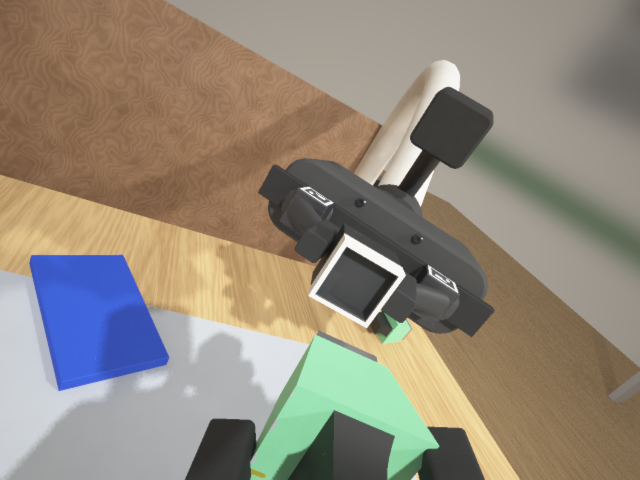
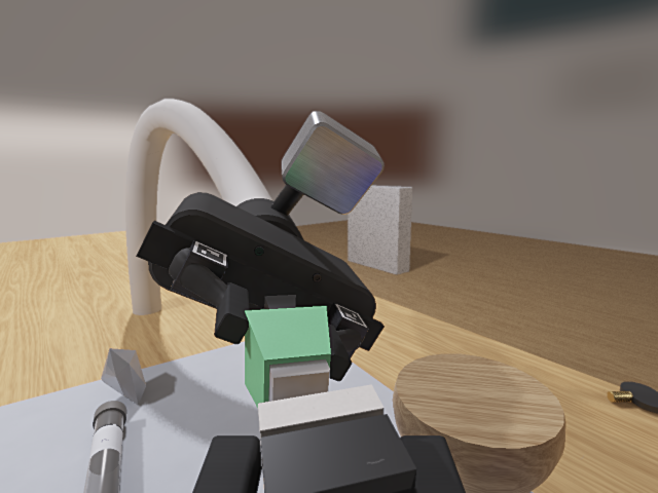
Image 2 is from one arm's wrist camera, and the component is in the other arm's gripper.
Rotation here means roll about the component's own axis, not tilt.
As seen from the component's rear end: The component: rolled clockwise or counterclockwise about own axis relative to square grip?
clockwise
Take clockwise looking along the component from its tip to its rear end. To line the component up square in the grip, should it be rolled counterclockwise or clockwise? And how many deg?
clockwise, 27°
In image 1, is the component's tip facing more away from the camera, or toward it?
away
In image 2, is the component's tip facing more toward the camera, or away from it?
toward
